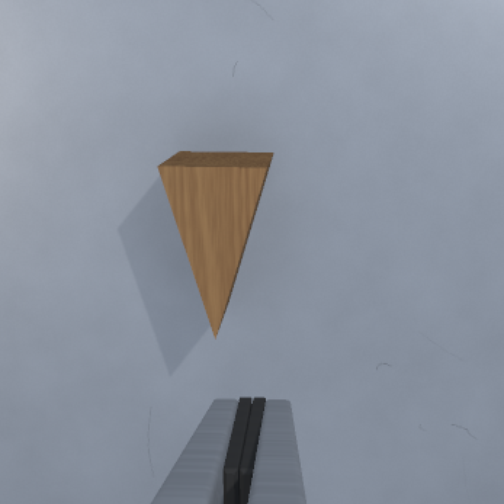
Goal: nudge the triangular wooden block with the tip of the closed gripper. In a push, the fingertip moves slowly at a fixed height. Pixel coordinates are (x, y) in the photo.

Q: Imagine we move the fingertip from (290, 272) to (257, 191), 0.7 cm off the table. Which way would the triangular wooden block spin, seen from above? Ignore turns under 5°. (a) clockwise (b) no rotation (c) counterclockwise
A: c
